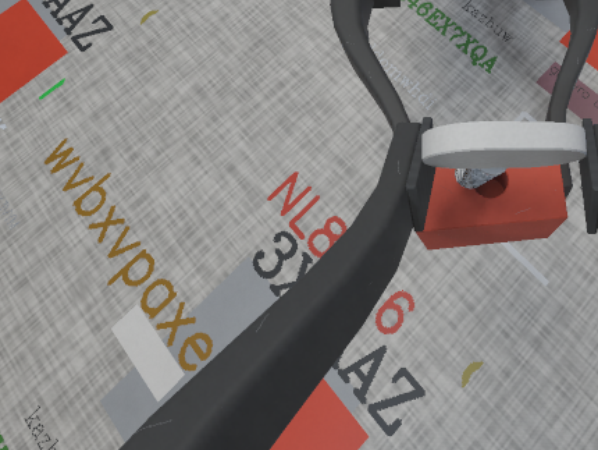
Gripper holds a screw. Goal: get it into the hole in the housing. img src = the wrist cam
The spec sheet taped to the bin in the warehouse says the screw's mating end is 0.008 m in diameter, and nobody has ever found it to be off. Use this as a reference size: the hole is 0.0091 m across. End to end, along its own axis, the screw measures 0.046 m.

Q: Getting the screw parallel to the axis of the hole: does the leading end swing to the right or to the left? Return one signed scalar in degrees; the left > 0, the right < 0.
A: -12
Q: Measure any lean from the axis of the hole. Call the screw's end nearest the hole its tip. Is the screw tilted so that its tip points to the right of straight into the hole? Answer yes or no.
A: no
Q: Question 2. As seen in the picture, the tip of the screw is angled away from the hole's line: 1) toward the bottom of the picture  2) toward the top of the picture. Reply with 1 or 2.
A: 2
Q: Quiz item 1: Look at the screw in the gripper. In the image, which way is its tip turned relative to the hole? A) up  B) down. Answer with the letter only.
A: A
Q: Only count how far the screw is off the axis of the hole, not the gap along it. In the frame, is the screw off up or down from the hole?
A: up
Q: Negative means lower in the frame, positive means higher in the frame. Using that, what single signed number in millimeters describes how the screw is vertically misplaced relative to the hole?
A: +0.9 mm
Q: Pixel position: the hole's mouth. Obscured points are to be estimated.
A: (490, 179)
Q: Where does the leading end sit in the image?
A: (469, 173)
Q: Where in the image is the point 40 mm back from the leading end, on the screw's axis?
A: (512, 142)
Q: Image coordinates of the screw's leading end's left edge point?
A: (454, 172)
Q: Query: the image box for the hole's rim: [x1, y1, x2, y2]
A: [472, 162, 508, 197]
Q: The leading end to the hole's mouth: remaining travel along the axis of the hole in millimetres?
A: Hard to tell when looking along the axis: probably 0 to 7 mm. A side view would settle it.
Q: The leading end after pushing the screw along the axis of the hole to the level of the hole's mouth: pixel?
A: (469, 176)
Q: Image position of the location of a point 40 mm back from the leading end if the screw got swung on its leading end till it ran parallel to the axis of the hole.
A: (468, 118)
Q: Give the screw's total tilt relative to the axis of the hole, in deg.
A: 13 deg
